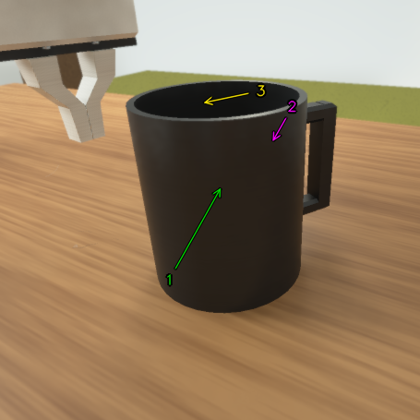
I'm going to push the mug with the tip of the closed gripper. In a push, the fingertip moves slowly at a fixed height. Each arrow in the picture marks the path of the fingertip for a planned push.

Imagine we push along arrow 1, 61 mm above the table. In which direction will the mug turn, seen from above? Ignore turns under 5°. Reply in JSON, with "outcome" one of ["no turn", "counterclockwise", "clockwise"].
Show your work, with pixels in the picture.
The push goes from (175, 268) to (220, 189).
In the picture, it goes mostly up.
The center of mass is at (234, 197). Projected to the push's height, it's at (232, 163).
The push's line passes through the center of mass.
Pushing up, through the center of mass, slides it with almost no turn.
Answer: {"outcome": "no turn"}
